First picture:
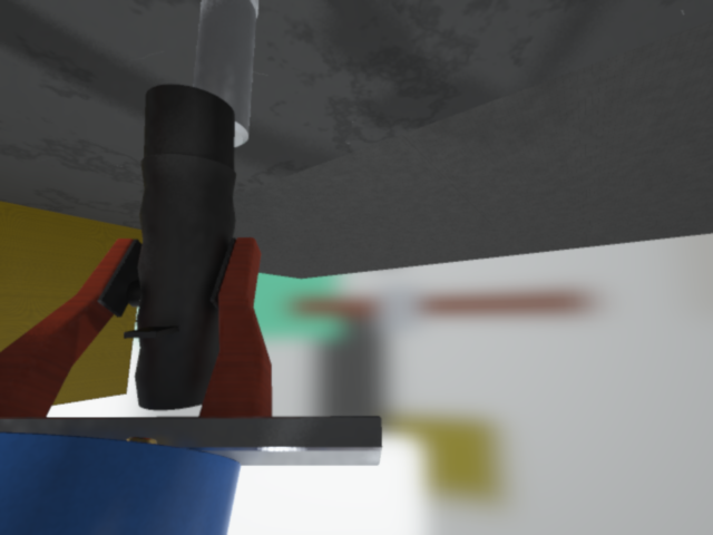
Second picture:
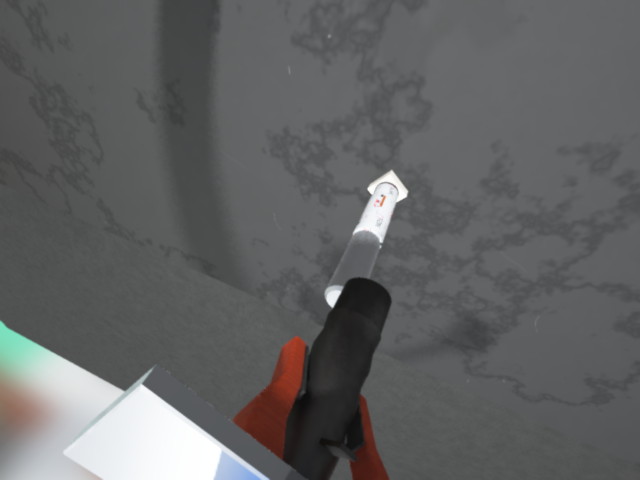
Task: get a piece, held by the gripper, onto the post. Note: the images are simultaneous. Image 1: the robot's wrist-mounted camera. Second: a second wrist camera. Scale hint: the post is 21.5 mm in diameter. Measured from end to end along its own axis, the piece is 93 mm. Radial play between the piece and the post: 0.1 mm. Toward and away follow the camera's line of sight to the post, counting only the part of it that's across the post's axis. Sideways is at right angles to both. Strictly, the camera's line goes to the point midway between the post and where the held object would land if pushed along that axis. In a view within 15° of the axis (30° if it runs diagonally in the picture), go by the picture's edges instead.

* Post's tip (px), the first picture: (219, 136)
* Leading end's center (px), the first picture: (192, 107)
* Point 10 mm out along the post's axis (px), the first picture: (217, 159)
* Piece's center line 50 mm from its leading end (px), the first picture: (189, 257)
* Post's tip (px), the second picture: (340, 301)
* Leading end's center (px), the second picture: (367, 294)
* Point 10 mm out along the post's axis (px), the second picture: (335, 315)
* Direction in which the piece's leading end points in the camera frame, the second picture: [0.41, -0.61, 0.68]
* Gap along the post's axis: 2 mm
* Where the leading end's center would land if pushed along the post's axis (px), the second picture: (368, 291)
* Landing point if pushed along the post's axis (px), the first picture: (193, 101)
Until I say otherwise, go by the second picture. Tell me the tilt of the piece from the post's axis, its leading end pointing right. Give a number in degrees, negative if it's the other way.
3.6
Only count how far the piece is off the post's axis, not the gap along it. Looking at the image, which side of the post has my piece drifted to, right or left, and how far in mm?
Right, 12 mm
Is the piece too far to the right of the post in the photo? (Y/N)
Y
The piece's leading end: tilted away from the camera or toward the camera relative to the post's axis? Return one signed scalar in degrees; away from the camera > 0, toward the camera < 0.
-5.9
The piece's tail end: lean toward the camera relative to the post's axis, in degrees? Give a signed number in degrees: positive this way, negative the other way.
-5.9
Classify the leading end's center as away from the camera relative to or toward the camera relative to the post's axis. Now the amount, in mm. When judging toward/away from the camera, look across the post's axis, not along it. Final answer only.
Toward, 17 mm
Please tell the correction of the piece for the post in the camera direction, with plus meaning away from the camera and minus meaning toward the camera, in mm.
+17 mm
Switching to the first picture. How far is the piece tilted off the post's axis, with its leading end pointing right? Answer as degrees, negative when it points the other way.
-3.7
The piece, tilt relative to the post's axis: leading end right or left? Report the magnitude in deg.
Left, 3.7°
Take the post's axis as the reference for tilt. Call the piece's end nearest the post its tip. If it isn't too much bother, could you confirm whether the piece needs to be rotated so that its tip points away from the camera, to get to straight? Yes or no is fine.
Yes
